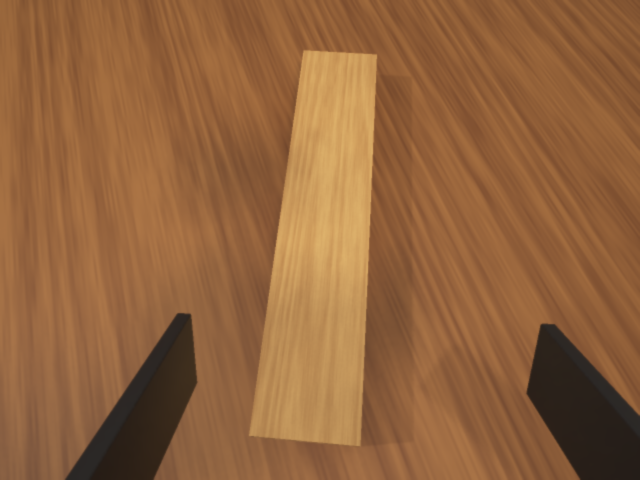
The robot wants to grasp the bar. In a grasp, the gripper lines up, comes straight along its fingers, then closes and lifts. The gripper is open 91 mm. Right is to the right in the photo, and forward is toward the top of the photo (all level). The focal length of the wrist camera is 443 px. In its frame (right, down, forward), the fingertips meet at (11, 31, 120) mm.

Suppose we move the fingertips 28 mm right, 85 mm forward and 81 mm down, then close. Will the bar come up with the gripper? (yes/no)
no

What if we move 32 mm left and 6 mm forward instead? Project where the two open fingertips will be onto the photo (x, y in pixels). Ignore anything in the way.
(82, 325) and (408, 335)

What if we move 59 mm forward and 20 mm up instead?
(202, 128) and (518, 135)
